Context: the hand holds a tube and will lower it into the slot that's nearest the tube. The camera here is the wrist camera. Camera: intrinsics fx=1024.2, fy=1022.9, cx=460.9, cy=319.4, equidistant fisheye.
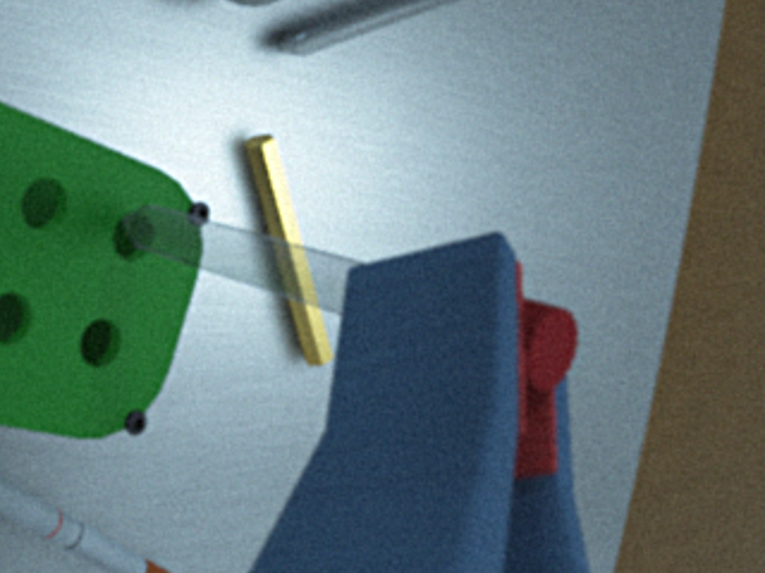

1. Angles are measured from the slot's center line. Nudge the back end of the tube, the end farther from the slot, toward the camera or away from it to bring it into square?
Away from it
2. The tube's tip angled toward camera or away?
away
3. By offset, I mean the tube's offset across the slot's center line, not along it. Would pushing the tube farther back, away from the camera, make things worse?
No
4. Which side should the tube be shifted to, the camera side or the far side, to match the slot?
The far side, 2.5 mm.
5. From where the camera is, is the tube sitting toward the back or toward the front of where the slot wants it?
front
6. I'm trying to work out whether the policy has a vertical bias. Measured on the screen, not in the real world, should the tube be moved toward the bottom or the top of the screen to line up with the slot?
Bottom
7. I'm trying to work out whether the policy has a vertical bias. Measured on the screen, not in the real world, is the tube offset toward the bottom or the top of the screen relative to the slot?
Top
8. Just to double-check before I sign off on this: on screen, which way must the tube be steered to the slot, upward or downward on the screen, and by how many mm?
Downward, 2.6 mm
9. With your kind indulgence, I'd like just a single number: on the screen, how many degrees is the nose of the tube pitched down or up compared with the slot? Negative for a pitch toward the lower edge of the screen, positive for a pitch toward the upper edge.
+2°
